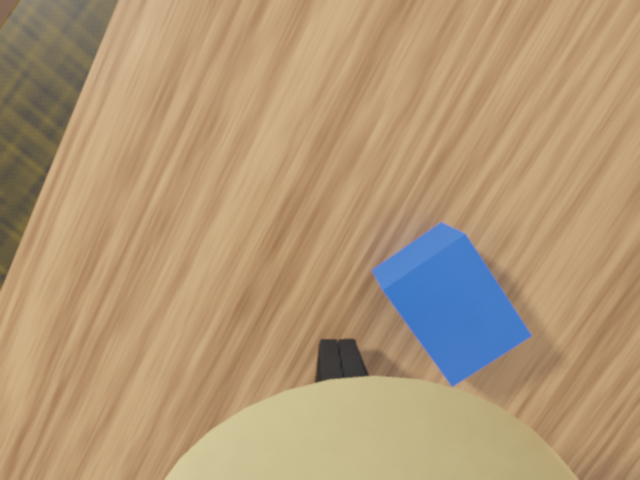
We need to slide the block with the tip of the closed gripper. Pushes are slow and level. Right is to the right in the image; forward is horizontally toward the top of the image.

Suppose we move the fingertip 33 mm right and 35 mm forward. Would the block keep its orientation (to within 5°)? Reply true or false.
false

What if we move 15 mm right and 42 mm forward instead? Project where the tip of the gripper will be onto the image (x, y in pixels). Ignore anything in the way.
[382, 250]
